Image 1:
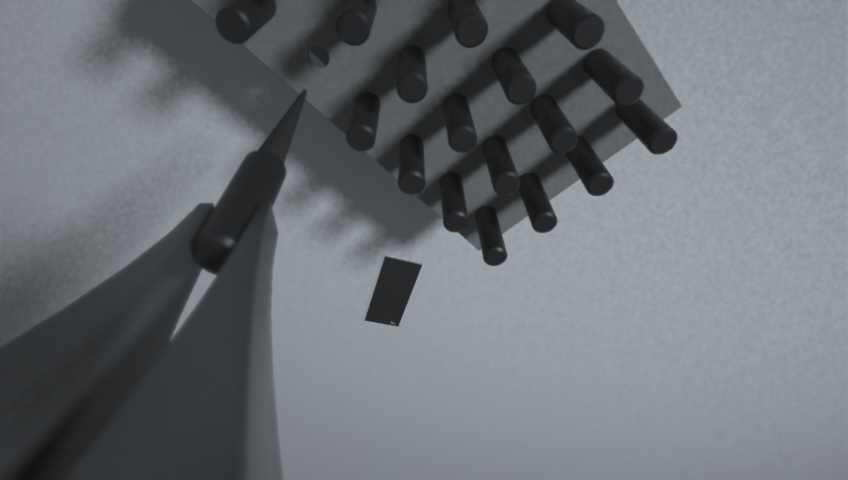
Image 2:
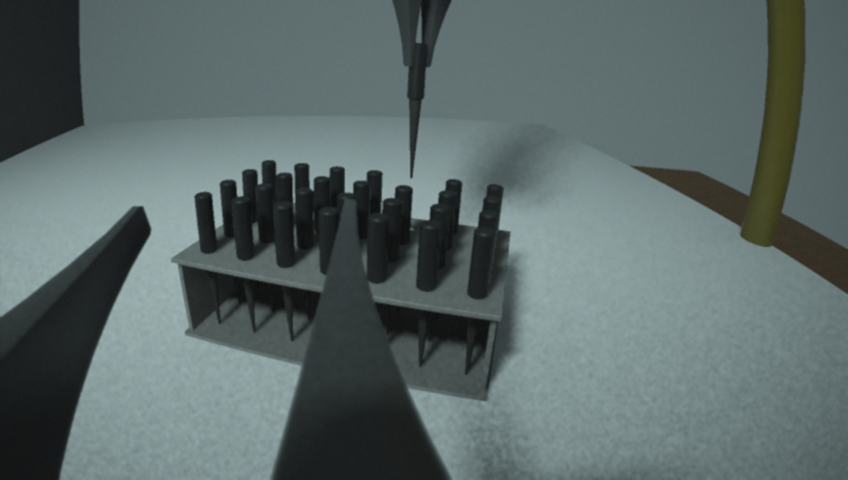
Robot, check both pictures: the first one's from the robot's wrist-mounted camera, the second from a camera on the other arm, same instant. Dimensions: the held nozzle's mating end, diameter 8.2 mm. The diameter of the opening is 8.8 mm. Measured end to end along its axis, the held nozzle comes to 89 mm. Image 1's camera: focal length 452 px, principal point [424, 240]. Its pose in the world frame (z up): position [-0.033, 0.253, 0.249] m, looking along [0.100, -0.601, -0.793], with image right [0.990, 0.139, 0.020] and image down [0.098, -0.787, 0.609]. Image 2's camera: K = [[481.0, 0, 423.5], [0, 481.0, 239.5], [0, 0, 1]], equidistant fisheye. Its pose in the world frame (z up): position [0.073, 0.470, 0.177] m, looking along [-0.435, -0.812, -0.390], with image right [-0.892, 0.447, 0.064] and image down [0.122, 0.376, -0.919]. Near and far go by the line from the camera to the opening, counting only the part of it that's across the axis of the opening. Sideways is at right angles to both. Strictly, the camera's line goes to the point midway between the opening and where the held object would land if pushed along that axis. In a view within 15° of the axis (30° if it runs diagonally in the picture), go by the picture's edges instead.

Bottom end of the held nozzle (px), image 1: [304, 91]
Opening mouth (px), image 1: [318, 57]
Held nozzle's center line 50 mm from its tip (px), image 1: [268, 161]
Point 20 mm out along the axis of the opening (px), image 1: [310, 72]
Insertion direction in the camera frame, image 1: [-0.02, -0.61, 0.79]
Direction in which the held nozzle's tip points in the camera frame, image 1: [-0.01, -0.63, 0.78]
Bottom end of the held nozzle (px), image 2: [411, 178]
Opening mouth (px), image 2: [410, 227]
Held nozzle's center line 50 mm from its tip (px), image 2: [415, 103]
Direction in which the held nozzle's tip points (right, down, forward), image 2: [-0.06, 0.93, 0.37]
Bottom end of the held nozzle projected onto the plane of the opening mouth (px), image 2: [408, 226]
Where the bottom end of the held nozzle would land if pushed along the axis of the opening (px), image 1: [320, 62]
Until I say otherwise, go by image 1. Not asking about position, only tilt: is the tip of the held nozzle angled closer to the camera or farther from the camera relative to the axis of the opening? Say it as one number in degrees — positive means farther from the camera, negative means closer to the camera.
-2
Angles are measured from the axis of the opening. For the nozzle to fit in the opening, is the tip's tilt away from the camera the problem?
No
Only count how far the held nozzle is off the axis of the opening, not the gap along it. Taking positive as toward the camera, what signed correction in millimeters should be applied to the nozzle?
+1 mm
